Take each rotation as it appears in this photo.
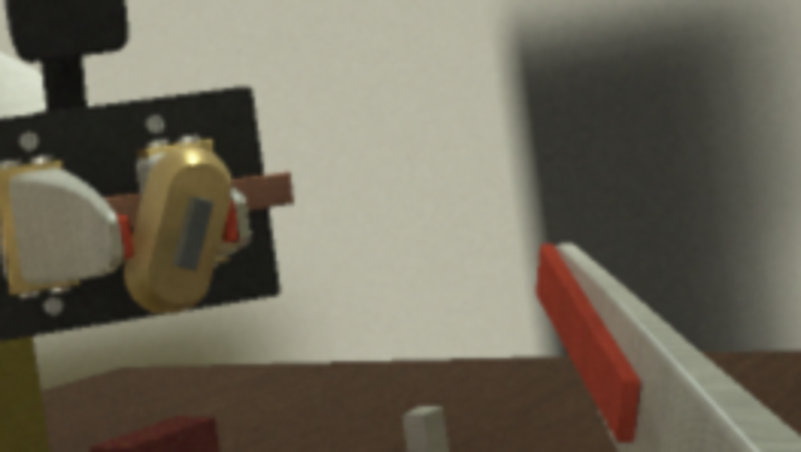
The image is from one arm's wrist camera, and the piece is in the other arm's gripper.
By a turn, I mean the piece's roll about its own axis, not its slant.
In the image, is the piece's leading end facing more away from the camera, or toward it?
Toward
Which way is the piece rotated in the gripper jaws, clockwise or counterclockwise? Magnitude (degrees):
23 degrees clockwise
